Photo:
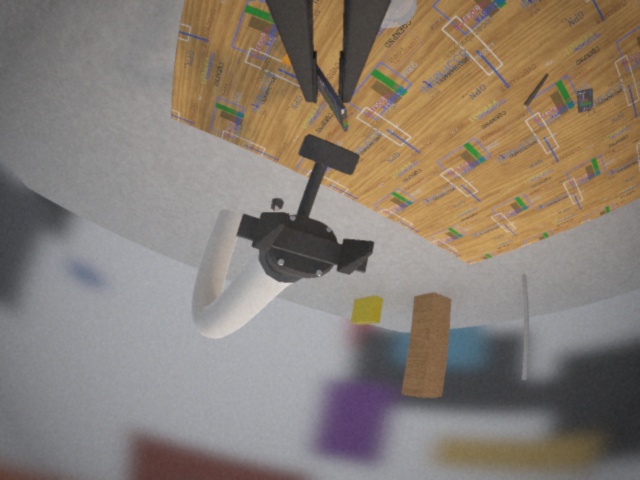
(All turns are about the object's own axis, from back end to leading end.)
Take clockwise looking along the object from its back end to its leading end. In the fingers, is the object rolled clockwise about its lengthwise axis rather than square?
no
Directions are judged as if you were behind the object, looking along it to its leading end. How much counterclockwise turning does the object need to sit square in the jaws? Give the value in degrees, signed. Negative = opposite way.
-30
